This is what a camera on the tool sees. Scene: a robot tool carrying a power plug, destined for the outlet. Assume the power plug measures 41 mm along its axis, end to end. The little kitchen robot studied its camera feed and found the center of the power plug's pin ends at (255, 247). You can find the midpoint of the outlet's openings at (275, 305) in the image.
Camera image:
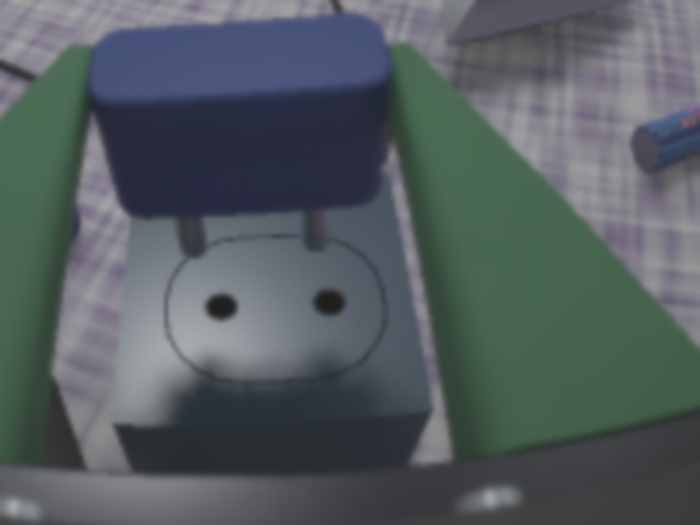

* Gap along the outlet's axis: 21 mm
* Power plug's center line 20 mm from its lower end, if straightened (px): (254, 165)
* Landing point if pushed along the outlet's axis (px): (255, 313)

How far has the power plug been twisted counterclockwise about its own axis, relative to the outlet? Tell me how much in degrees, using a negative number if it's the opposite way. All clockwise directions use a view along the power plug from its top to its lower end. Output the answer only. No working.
0

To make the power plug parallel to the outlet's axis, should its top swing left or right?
Right

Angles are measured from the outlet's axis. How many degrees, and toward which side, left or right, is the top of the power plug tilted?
3 degrees, left

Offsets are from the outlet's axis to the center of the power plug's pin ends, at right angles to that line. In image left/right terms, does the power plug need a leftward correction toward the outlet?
No

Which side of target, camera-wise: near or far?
Near.
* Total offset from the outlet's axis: 4 mm
